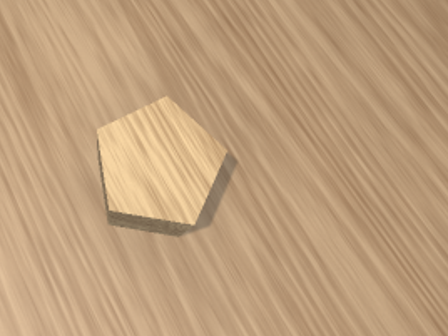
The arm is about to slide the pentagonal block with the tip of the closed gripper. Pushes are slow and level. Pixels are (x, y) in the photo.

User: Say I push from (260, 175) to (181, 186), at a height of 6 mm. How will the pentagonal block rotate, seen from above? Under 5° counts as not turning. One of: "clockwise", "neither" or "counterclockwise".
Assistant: neither
